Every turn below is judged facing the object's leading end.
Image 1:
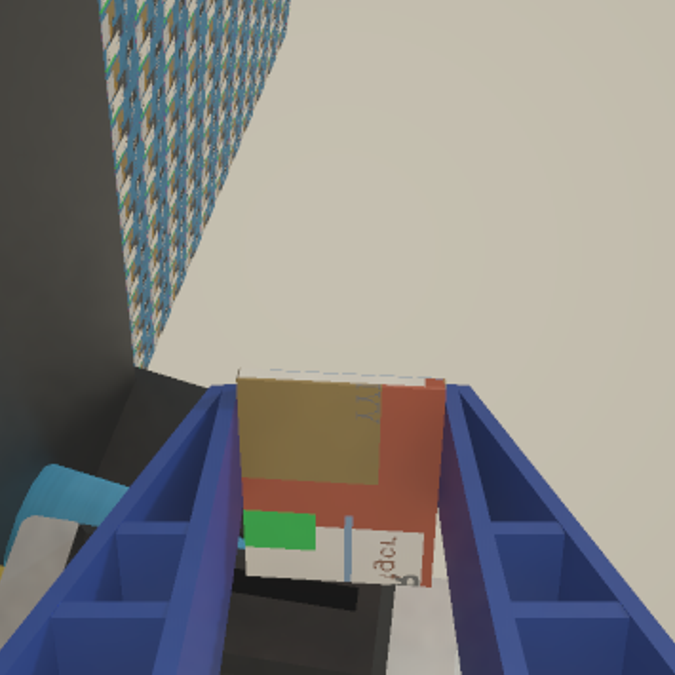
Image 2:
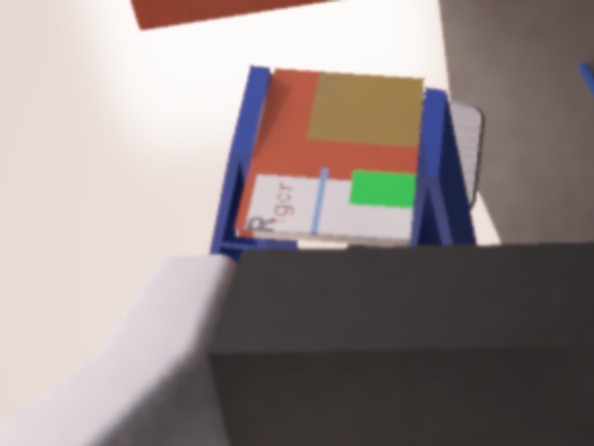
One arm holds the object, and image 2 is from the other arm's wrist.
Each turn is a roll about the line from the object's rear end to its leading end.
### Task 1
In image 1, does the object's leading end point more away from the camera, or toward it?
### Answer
away
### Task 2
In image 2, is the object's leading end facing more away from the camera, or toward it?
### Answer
toward
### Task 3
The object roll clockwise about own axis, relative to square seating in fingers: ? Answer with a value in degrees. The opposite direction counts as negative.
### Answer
-4
